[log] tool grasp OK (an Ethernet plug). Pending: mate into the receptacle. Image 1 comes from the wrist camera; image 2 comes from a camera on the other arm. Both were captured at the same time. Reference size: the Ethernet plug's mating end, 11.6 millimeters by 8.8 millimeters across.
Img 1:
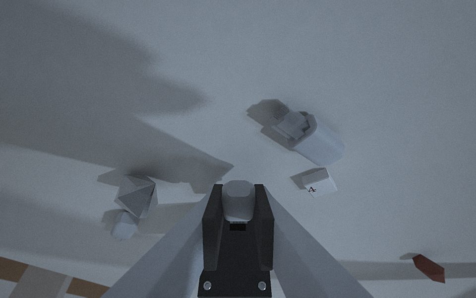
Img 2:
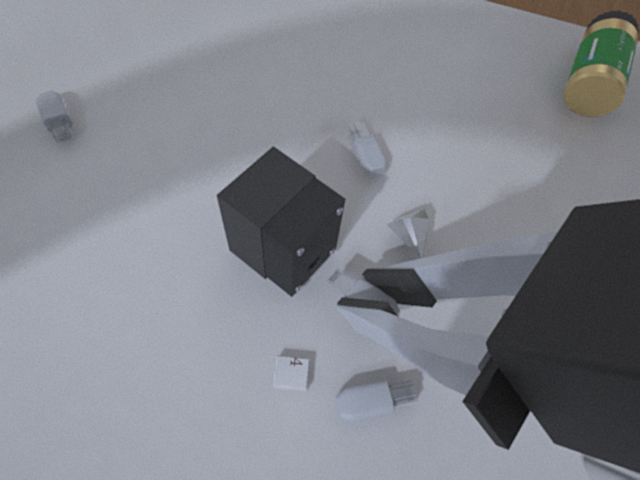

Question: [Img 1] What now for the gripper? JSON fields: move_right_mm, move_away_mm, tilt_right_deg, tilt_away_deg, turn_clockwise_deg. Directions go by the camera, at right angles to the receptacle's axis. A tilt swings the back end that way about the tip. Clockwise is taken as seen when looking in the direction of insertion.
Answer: {"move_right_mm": -0.7, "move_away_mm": 1.2, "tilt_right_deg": 0, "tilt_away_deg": 6, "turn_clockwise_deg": 0}
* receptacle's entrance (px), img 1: [237, 226]
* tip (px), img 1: [238, 218]
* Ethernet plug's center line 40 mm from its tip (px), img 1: [238, 192]
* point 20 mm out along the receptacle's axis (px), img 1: [237, 213]
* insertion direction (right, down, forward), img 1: [0.00, 0.69, 0.72]
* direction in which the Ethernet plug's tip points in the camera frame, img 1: [0.00, 0.61, 0.80]
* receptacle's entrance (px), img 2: [314, 262]
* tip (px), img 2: [332, 276]
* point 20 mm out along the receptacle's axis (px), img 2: [340, 282]
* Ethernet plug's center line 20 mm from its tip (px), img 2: [359, 295]
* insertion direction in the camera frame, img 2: [-0.77, -0.58, 0.27]
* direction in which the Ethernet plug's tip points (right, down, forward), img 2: [-0.77, -0.52, 0.36]
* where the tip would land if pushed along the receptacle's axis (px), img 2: [313, 262]
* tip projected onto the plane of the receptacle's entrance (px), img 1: [238, 227]
